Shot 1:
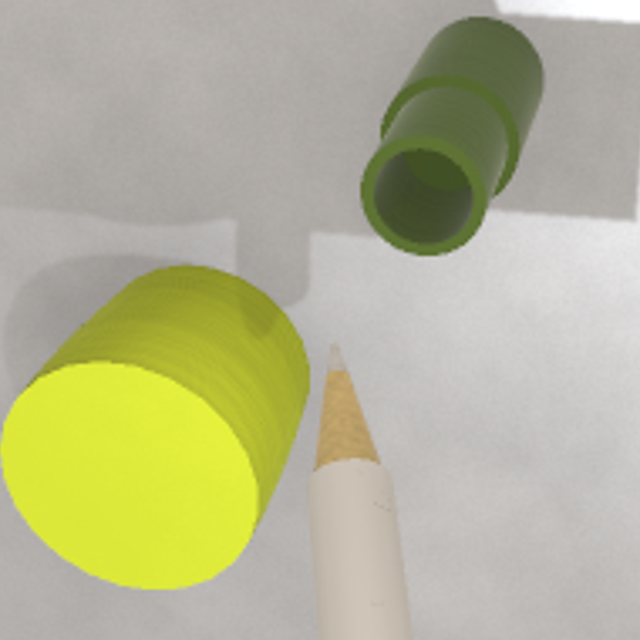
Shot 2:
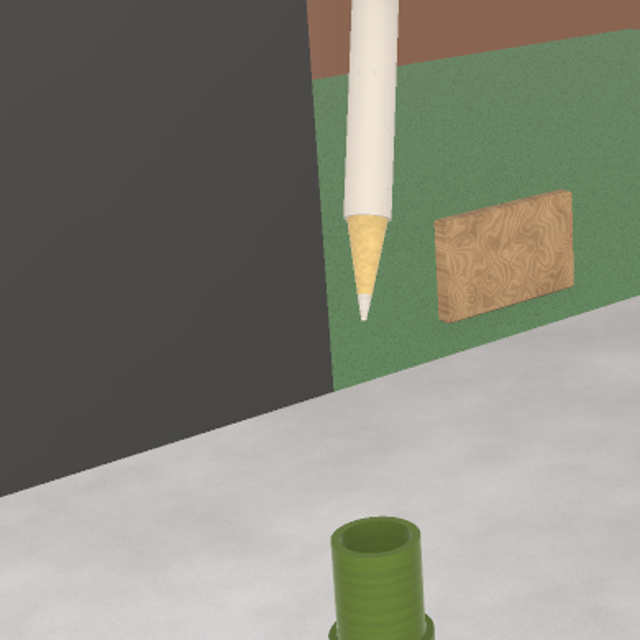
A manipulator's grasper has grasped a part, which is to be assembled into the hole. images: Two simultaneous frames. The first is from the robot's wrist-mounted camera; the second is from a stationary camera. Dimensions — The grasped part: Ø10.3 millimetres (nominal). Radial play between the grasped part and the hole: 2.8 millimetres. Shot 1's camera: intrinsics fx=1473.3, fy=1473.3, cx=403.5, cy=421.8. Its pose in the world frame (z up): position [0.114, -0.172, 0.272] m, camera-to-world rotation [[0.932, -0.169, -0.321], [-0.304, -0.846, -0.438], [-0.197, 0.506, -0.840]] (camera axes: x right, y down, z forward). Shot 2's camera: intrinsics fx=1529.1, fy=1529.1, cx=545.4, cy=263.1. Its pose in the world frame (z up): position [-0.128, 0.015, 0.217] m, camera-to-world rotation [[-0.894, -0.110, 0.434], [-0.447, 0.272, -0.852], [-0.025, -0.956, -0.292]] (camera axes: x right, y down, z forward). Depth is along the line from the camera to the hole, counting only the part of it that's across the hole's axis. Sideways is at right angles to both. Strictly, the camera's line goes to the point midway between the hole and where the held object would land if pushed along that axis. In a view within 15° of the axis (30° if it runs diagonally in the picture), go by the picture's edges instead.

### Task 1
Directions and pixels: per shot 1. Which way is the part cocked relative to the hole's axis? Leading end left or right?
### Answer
left
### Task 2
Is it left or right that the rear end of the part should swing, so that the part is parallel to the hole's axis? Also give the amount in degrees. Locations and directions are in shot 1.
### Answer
left, 24°
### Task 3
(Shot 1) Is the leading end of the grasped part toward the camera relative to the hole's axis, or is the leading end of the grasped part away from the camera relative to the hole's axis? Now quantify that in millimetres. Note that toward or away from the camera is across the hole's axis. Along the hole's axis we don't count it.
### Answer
0.0 mm
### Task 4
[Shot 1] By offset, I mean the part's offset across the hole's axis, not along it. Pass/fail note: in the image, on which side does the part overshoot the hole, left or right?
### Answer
Left
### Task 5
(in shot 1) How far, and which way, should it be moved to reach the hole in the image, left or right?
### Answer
1.8 mm right
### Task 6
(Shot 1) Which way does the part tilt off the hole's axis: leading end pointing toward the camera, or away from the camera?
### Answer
toward
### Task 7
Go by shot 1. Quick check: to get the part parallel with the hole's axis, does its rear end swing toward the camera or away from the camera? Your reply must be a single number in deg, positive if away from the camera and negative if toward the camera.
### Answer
-12
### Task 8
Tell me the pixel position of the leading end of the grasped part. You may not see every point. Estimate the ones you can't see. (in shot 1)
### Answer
(334, 345)
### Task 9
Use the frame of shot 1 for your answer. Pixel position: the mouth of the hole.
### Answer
(423, 197)
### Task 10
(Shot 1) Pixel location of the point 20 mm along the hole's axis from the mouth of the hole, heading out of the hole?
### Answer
(397, 249)
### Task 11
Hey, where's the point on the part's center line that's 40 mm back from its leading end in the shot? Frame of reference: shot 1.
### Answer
(363, 615)
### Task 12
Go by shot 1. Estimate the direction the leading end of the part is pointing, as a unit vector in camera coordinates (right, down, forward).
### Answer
[-0.11, -0.78, 0.62]
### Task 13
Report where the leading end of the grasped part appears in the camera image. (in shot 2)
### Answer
(363, 320)
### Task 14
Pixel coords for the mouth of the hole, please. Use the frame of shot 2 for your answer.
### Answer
(375, 536)
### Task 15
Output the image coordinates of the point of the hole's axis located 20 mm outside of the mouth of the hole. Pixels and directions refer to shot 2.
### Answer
(370, 454)
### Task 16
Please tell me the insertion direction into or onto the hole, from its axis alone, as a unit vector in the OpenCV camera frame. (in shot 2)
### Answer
[0.02, 0.96, 0.29]
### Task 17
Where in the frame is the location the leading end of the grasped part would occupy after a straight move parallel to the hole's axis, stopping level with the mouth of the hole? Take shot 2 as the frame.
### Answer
(377, 540)
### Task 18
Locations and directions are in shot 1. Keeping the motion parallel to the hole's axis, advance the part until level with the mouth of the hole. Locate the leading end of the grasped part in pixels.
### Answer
(412, 191)
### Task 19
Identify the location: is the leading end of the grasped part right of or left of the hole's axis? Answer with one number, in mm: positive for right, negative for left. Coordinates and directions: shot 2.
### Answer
0.4
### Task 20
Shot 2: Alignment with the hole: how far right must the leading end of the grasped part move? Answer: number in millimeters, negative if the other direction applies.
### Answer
-0.4
